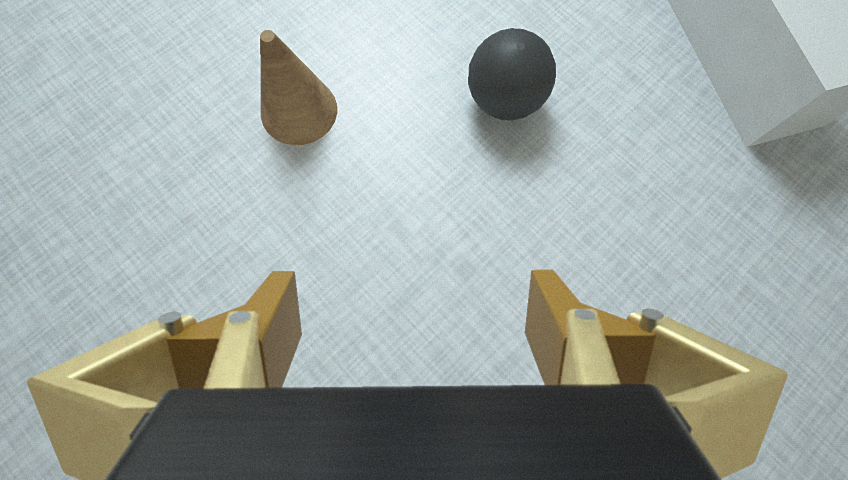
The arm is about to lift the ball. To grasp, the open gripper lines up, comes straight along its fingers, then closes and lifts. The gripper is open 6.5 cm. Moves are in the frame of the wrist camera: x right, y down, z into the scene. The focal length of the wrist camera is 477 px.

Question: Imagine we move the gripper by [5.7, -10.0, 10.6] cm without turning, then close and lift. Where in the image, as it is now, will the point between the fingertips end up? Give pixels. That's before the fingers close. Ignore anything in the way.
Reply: [531, 77]

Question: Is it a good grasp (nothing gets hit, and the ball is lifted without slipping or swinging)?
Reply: Yes

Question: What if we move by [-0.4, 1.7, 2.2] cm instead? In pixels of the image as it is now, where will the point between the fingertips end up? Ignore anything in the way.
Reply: [404, 347]

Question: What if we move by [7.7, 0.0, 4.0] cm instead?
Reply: [625, 289]

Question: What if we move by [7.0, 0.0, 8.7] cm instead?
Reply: [567, 278]

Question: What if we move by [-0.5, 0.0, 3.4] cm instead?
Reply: [402, 290]

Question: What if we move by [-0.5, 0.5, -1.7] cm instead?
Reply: [391, 333]

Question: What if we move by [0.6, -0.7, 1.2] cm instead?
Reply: [433, 274]

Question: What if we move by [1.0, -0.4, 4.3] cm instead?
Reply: [441, 277]

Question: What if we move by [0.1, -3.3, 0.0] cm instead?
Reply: [417, 186]
